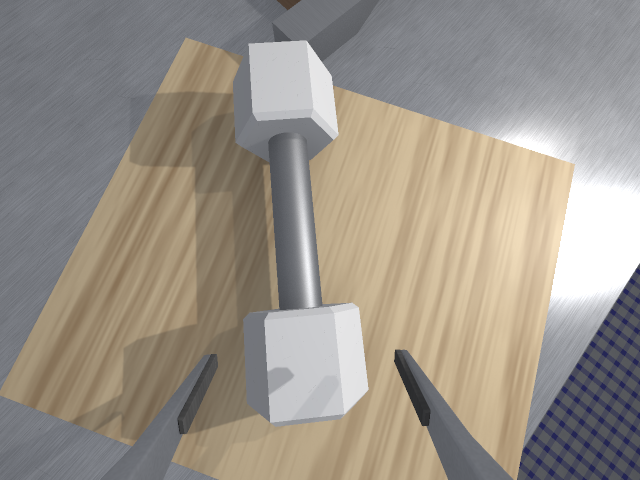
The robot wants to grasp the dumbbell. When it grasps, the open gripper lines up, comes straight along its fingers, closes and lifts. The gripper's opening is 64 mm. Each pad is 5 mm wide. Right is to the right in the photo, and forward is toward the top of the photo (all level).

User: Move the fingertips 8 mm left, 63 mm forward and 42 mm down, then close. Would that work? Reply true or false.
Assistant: false

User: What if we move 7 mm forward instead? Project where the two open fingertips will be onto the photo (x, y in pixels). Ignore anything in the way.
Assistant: (219, 338) and (393, 334)

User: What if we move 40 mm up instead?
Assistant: (160, 398) and (443, 390)

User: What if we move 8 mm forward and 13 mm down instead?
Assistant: (229, 332) and (384, 328)

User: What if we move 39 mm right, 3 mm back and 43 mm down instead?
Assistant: (321, 347) and (446, 344)

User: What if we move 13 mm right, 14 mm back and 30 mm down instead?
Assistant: (265, 378) and (405, 374)

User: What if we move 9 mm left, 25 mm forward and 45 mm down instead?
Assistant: (230, 290) and (351, 288)

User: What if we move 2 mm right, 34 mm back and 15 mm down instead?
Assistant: (229, 444) and (393, 439)
